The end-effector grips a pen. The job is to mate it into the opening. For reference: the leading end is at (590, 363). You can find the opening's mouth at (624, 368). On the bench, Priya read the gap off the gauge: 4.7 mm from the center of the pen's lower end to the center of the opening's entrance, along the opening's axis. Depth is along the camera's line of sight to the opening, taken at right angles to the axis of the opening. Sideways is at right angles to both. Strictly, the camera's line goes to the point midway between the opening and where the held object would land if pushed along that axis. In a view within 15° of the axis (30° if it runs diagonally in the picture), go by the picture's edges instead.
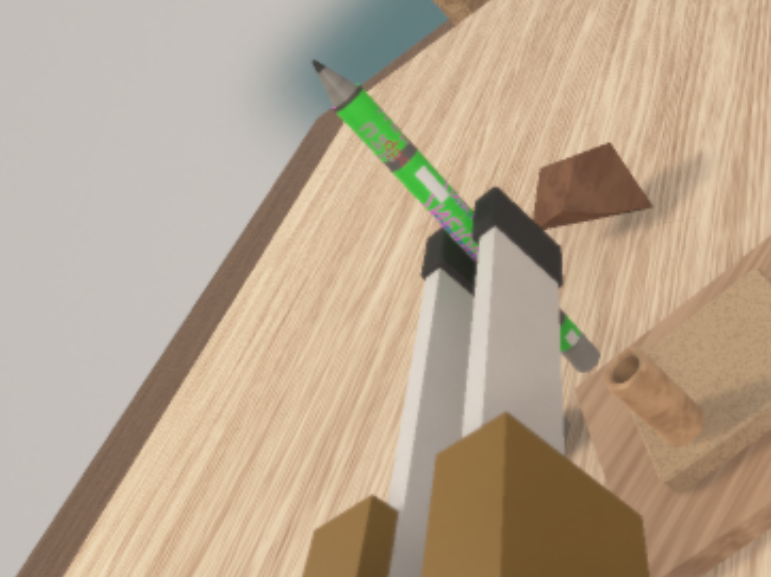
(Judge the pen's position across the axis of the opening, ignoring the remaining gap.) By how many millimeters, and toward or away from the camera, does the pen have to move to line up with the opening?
5.9 mm toward the camera.

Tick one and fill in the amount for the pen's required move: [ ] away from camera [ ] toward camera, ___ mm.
Toward camera, 5.9 mm

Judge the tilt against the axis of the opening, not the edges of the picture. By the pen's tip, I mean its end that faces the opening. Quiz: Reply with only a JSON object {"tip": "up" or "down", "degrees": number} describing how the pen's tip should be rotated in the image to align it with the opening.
{"tip": "up", "degrees": 4}

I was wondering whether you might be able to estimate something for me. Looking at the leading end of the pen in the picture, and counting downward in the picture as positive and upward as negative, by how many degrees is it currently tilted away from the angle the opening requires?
+4°
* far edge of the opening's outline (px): (617, 361)
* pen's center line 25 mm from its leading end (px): (533, 301)
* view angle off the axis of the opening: 54 degrees
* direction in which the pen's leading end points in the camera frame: [0.59, 0.65, 0.47]
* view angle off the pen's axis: 55 degrees
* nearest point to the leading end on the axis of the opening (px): (613, 357)
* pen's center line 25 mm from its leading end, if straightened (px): (528, 305)
